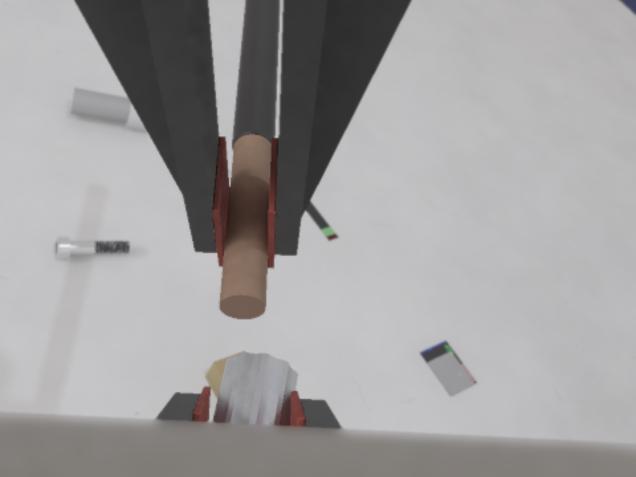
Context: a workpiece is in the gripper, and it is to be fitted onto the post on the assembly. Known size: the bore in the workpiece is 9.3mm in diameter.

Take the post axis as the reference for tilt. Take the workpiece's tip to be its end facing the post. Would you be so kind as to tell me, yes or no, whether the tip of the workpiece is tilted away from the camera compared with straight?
Yes
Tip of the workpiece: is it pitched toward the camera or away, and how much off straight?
Away, 3°
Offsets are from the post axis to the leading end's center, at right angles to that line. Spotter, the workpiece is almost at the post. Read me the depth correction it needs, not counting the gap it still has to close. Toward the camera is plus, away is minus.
+11.0 mm
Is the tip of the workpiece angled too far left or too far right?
Too far right
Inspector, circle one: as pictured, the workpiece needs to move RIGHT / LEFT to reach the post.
Left
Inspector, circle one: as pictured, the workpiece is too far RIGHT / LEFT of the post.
Right
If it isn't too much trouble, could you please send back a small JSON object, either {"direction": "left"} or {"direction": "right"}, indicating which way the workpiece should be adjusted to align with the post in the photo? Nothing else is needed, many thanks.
{"direction": "left"}
